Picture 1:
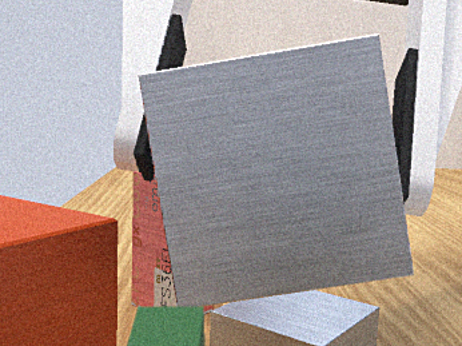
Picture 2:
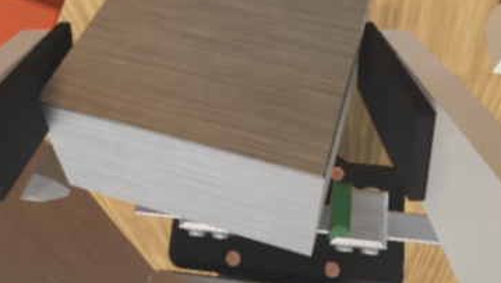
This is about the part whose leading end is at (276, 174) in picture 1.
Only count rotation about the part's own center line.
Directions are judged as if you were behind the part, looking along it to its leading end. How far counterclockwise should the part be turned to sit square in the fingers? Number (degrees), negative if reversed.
18

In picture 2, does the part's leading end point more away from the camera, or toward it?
Away

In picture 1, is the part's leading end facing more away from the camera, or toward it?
Toward

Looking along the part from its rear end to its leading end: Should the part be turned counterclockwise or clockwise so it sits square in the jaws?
Counterclockwise

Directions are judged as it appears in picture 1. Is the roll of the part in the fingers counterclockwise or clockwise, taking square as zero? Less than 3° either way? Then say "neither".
Counterclockwise

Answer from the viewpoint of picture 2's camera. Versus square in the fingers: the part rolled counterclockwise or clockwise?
Clockwise
